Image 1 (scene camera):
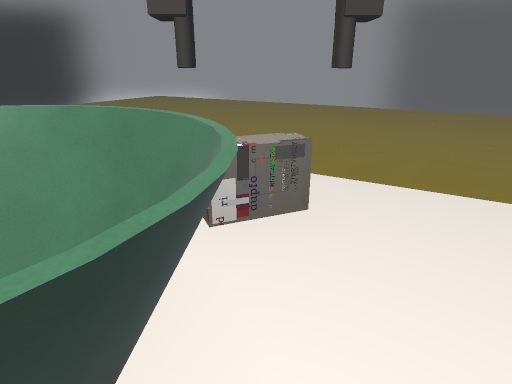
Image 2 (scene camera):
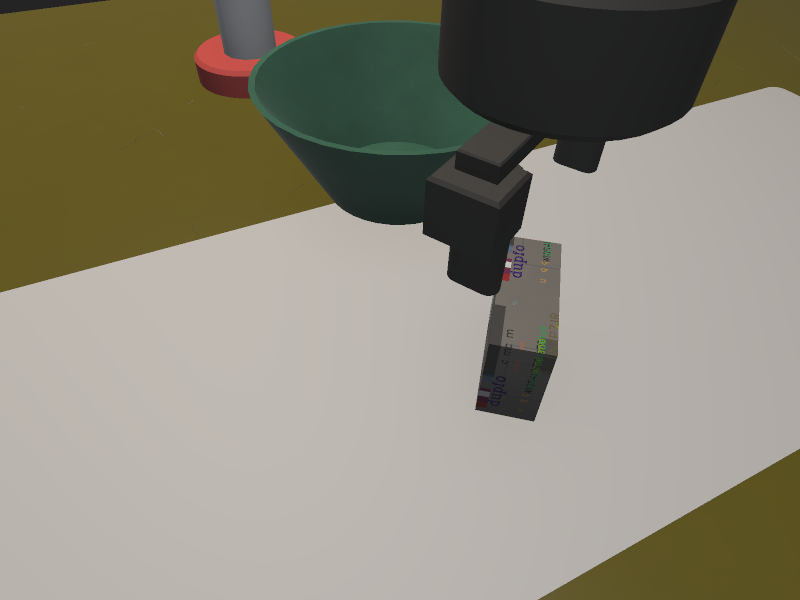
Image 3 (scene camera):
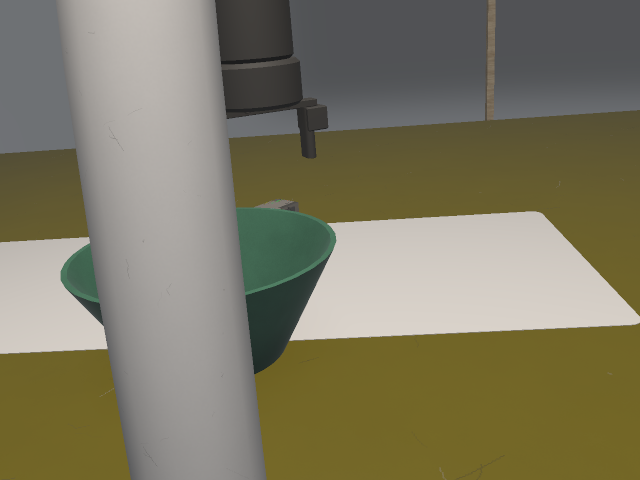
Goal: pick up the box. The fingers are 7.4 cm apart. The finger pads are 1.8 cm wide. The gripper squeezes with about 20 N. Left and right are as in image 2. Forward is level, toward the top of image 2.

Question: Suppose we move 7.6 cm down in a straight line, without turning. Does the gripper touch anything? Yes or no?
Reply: Yes
